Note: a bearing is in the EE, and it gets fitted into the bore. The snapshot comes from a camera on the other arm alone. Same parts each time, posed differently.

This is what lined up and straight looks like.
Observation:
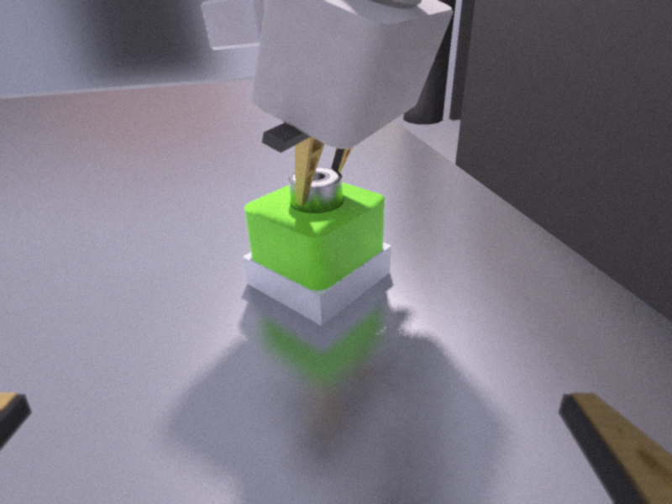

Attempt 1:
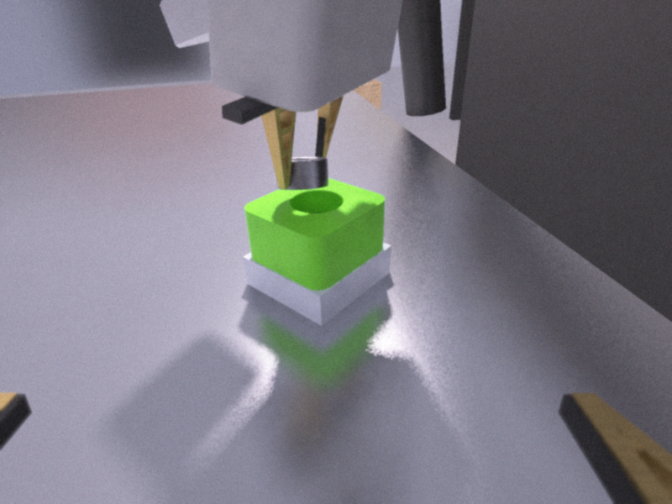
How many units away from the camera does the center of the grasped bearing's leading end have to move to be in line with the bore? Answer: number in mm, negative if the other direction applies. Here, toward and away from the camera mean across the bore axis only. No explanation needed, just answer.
3
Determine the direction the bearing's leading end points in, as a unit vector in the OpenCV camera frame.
[0.04, 0.96, 0.28]
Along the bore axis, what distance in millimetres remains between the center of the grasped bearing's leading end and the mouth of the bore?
12 mm

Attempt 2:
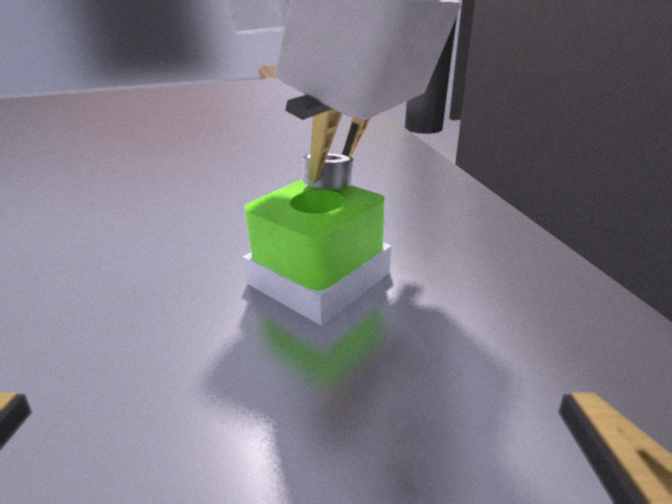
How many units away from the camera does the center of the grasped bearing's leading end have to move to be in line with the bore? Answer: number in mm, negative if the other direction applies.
-18
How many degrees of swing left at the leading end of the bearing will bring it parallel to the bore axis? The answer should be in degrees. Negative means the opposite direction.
-5
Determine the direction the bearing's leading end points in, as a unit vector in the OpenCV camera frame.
[-0.06, 0.92, 0.39]
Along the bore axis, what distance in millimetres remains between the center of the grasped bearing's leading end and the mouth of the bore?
5 mm

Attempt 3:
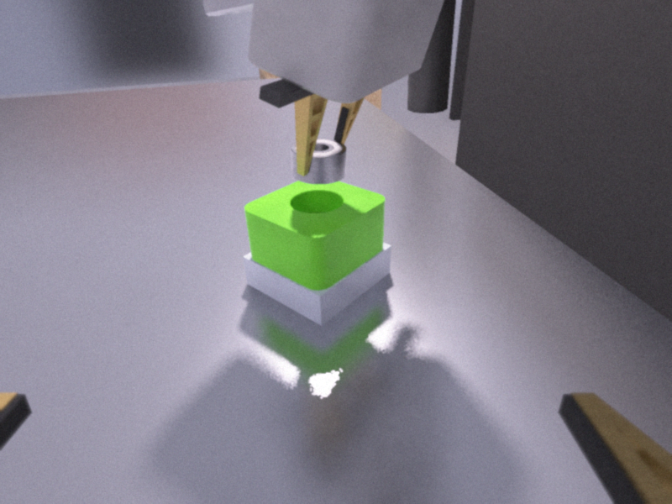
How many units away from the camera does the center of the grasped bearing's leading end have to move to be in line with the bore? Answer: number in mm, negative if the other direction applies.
0
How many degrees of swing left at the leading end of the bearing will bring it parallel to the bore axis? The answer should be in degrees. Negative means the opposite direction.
-2
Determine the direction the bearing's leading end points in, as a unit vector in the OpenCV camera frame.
[-0.02, 0.84, 0.55]
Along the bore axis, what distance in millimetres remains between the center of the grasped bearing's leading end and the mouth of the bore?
18 mm

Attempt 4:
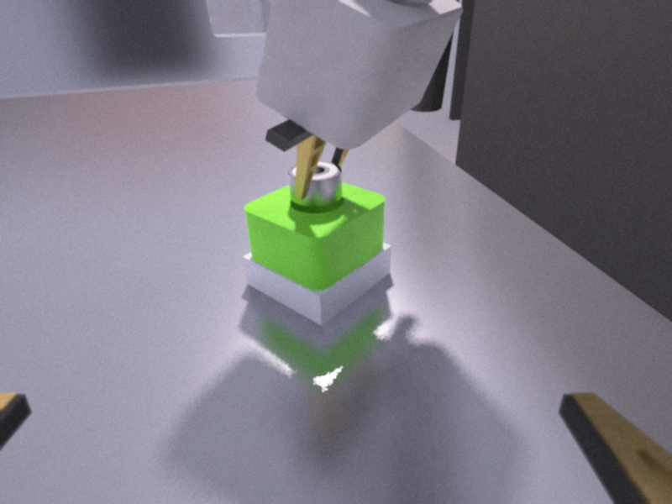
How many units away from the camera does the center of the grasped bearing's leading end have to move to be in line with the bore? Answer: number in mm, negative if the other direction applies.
0
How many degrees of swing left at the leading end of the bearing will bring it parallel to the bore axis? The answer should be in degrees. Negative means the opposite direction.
0
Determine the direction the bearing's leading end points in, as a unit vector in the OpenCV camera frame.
[0.02, 0.85, 0.53]
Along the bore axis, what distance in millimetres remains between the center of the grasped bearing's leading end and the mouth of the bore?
4 mm

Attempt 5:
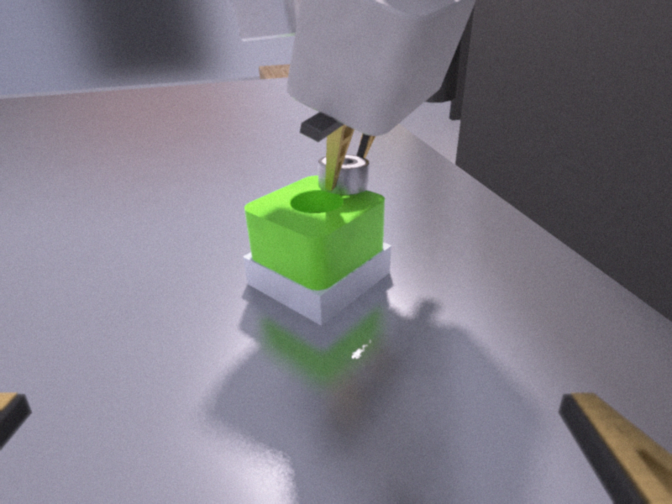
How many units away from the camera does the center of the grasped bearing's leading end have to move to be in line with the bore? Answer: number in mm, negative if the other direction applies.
-13
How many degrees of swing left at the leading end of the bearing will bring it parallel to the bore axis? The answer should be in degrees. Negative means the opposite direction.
-3
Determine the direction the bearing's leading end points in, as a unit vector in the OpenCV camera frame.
[-0.02, 0.89, 0.46]
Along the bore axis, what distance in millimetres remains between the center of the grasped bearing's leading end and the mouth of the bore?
4 mm

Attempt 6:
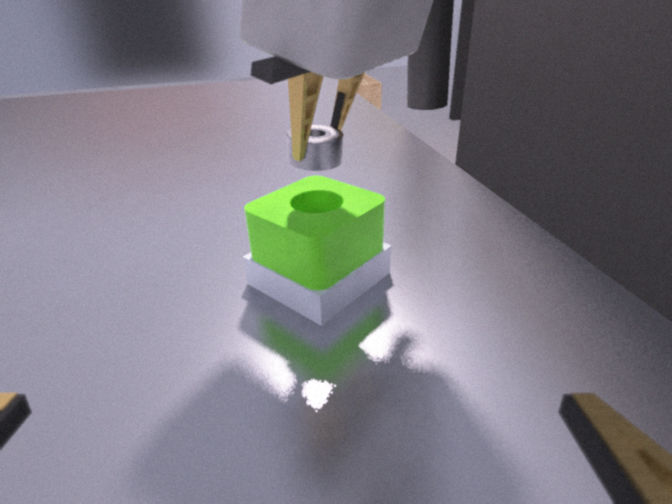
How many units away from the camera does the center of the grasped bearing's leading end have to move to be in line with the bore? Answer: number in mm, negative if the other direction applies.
0
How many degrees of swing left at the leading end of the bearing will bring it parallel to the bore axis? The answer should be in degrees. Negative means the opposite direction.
-3
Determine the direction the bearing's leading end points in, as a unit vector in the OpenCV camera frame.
[-0.04, 0.83, 0.56]
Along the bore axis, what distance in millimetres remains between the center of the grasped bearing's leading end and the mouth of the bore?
27 mm

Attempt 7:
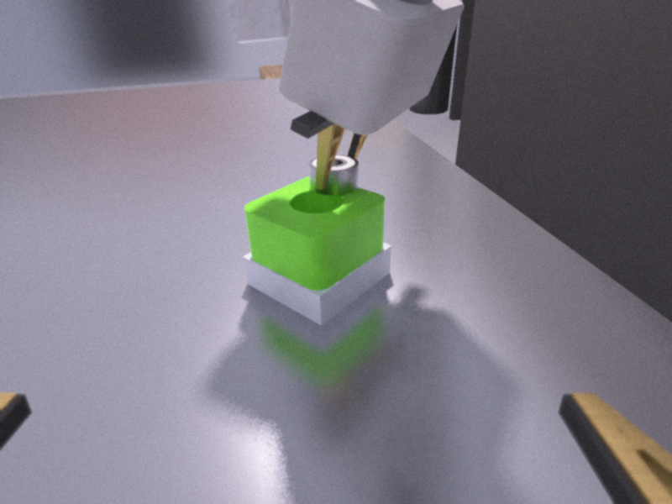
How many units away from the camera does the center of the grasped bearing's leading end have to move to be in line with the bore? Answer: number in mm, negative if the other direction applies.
-21
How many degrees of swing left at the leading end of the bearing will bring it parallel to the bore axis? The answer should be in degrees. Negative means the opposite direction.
-1
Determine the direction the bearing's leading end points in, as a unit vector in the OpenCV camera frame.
[0.02, 0.86, 0.51]
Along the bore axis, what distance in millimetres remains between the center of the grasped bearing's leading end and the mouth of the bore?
1 mm
